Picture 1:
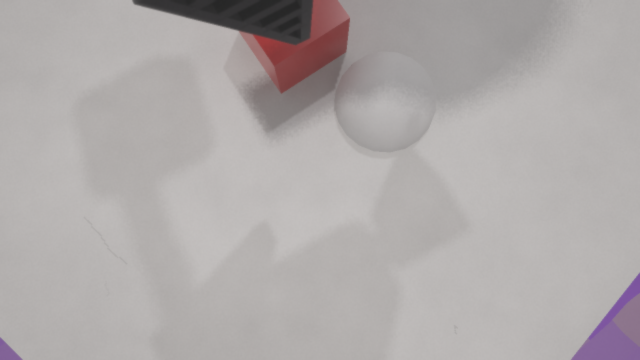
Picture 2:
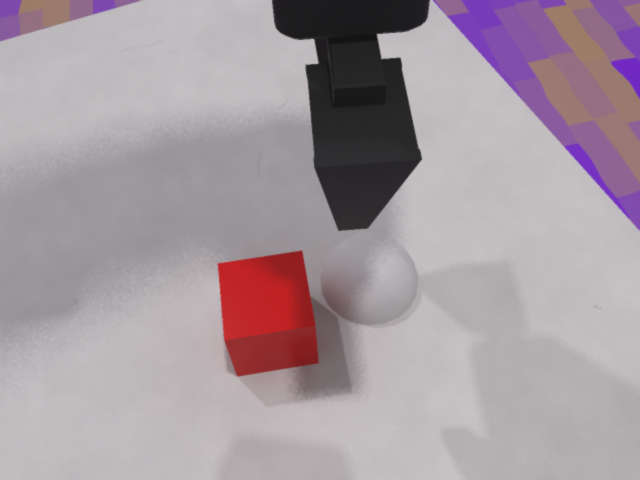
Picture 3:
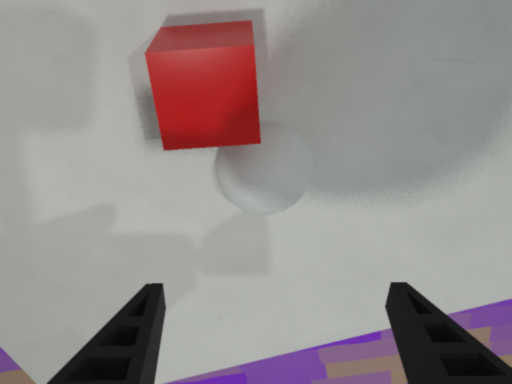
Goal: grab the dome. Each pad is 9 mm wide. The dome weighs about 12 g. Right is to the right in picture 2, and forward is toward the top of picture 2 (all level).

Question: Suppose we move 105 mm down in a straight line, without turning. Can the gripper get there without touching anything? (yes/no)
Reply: no
